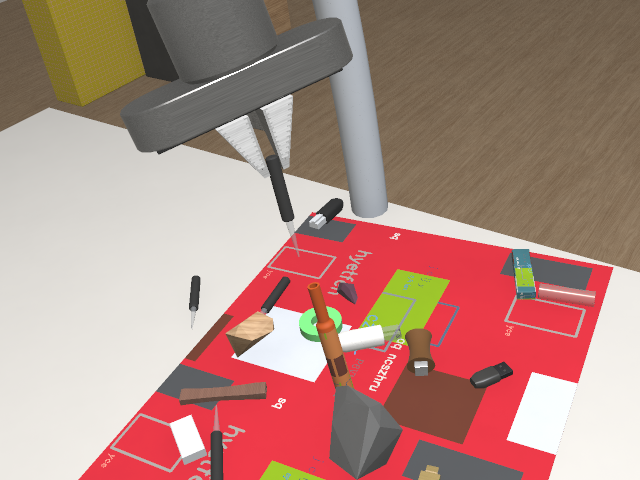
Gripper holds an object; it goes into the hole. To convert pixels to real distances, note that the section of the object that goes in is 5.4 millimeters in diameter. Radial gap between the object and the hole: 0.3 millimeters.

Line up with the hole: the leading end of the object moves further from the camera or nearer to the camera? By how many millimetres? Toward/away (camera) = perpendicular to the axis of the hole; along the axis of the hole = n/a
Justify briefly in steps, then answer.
Tip at (298, 256), hole at (313, 285)
Gap along the axis ≈ 21.9 mm
Pushed straight in, it lands at (306, 282)
Its miss has a component of 5.0 px further from the camera
Scale that way ≈ 0.72 px/mm
Offset = 5.0 / 0.72 = 6.9 mm
=> Nearer, 6.9 mm
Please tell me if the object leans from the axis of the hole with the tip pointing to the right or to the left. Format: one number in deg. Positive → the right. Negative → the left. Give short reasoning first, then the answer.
Tip at (298, 256)
50 mm back along its center line: (280, 191)
If it were straight, that would be at (279, 193)
The difference has a component of 2.1 px to the right
At about 1.49 px/mm, that's 2.1 / 1.49 = 1.4 mm
Its rear end leans asin(1.4 / 50) = 2° that way, so its tip points to the left
=> -2
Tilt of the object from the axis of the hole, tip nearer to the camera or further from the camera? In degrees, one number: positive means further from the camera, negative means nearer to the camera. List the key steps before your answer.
If it were straight, the object would be seen about 62° from end-on
It's seen about 66° from end-on
Its rear end leans 66 - 62 = 4° further from the camera, so its tip points nearer to the camera
=> -4
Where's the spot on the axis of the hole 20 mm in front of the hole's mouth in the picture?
(306, 261)
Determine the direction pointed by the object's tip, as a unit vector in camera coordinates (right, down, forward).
[0.23, 0.89, 0.39]
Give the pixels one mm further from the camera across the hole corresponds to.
0.7
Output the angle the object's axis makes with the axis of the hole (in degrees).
5°
